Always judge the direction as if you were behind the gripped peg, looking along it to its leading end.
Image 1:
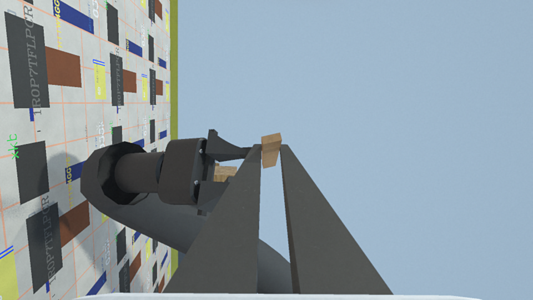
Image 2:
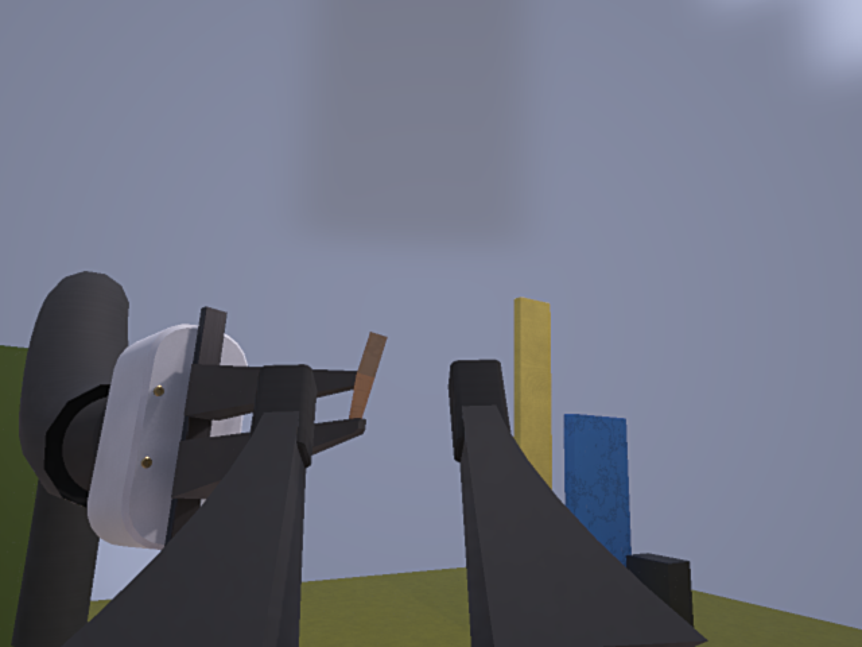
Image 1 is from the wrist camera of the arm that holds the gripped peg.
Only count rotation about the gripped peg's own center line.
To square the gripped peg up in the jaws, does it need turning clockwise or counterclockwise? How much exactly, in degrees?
Clockwise, 14 deg

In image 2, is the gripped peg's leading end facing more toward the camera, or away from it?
Toward
